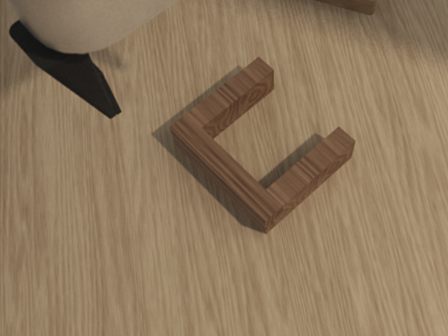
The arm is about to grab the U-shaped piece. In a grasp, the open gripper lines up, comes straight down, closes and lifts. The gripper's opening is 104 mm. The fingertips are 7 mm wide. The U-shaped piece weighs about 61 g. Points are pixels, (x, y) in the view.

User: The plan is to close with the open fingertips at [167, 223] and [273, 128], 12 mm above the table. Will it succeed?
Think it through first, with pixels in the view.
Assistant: Way in: clear.
The fingers overlap it by 13 mm from their tips.
Width at the pads: 16 mm
Once gripped, the pads press on it head-on.
Weight: about 61 g
Center of mass: [252, 151], 26 mm horizontally from the middle of where it's gripped
The pads can hold that.
Answer: Yes.
